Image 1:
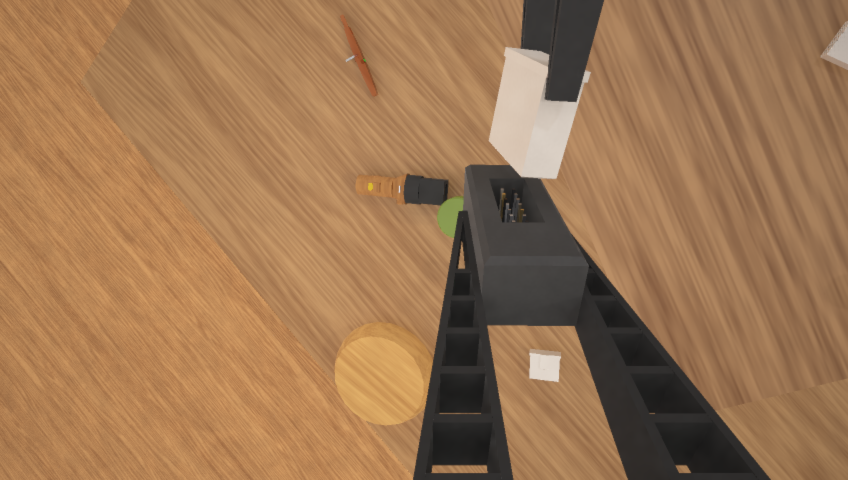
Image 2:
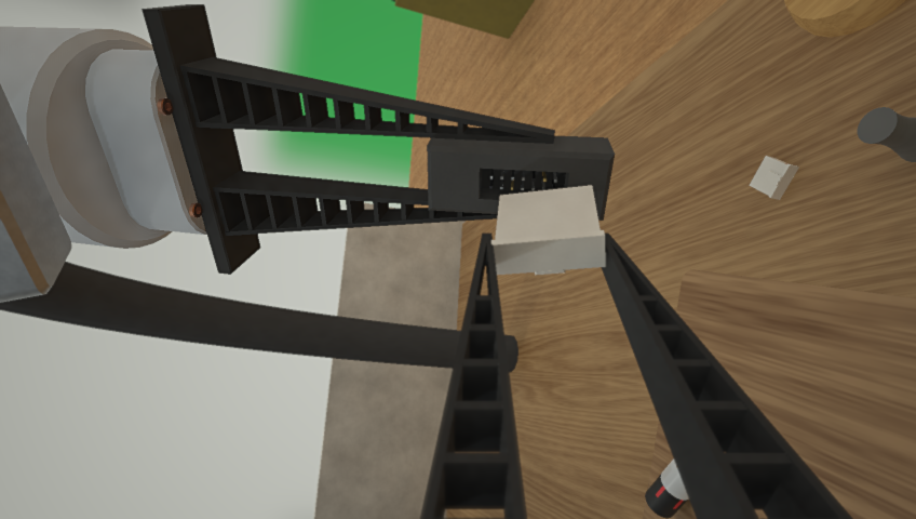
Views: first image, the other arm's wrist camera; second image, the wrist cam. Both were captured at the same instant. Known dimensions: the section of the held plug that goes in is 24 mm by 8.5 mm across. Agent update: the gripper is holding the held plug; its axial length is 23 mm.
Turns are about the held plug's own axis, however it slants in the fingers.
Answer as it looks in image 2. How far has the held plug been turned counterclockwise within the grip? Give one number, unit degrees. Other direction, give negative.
11
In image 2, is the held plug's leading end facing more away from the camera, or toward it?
away
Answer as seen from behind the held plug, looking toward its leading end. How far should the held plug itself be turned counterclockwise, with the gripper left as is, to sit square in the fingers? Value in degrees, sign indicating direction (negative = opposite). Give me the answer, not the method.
-11
